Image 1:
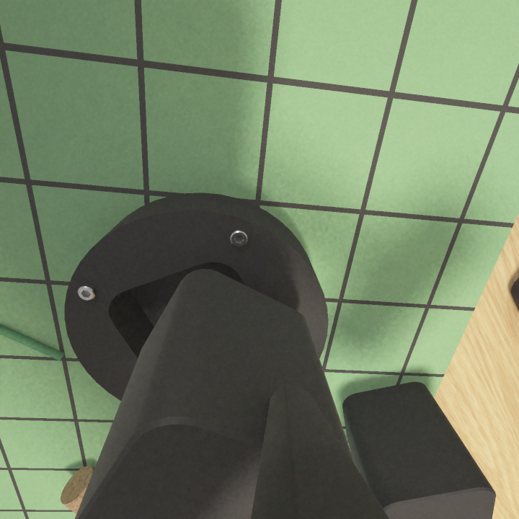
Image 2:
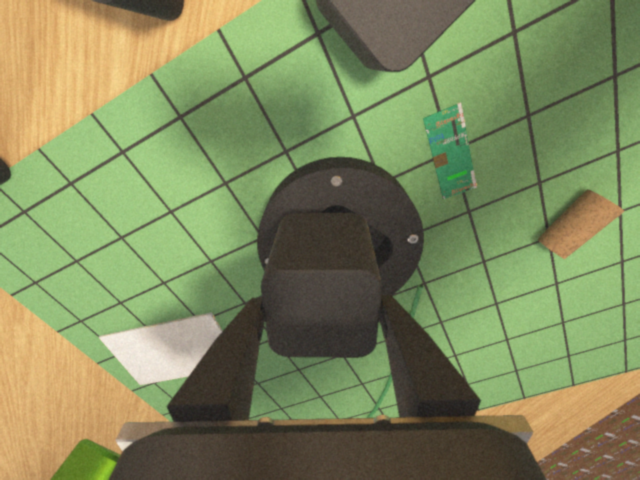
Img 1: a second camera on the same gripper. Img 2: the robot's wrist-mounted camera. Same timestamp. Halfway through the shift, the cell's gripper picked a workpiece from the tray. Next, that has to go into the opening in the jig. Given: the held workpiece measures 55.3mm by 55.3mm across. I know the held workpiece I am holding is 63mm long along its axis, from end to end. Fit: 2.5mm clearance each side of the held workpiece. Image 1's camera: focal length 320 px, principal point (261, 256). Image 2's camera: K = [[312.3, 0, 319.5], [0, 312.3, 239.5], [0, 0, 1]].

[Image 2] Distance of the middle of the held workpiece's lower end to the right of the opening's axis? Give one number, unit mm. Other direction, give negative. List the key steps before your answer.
Leading end at (323, 251), opening at (340, 253)
Gap along the axis ≈ 12.7 mm
Pushed straight in, it lands at (323, 241)
Its miss has a component of 16.1 px to the left
Scale that way ≈ 1.43 px/mm
Offset = 16.1 / 1.43 = 11.3 mm
Answer: -11.3
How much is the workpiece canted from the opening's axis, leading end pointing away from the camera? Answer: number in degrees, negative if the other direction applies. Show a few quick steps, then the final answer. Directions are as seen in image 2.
Leading end at (323, 251)
50 mm back along its center line: (322, 300)
If it were straight, that would be at (323, 301)
The difference has a component of 1.2 px nearer to the camera
At about 1.49 px/mm, that's 1.2 / 1.49 = 0.8 mm
Its rear end leans asin(0.8 / 50) = 1° that way, so its leading end points further from the camera
Answer: 1
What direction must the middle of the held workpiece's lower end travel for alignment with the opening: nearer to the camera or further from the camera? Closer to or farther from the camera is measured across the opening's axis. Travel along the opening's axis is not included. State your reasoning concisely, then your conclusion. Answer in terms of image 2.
Image 2: leading end at (323, 251), opening at (340, 253)
Image 1: leading end at (224, 341), opening at (193, 332)
Let g be the gap along the axis, d the offset away from image 2's camera, and s the offset to the right in image 2
s ≈ -11.2 mm
In image 2 it looks -2.5 mm out along the axis: 0.53 g + 0.84 d + 0.04 s = -2.5
In image 1 it looks 1.6 mm out along the axis: 0.63 g - 0.19 d + 0.75 s = 1.6
Solving: g = 12.7 mm, d = -10.5 mm
Answer: Further
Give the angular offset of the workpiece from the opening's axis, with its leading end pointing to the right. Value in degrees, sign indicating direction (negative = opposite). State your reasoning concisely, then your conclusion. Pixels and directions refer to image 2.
Leading end at (323, 251)
50 mm back along its center line: (322, 300)
If it were straight, that would be at (323, 301)
The difference has a component of 1.8 px to the left
At about 1.93 px/mm, that's 1.8 / 1.93 = 0.9 mm
Its rear end leans asin(0.9 / 50) = 1° that way, so its leading end points to the right
Answer: 1
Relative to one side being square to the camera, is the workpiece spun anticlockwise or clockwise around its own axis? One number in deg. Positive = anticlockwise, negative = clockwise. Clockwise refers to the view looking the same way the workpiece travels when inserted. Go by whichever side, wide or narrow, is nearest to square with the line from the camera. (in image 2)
2
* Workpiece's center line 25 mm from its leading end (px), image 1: (221, 390)
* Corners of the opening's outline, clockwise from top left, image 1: (97, 300), (230, 253), (277, 360), (163, 395)
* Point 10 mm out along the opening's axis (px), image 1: (190, 347)
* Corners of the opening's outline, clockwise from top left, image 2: (333, 197), (401, 246), (346, 299), (281, 260)
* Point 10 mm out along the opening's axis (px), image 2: (341, 261)
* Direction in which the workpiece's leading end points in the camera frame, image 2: [0.03, -0.48, 0.88]
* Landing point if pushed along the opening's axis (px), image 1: (225, 322)
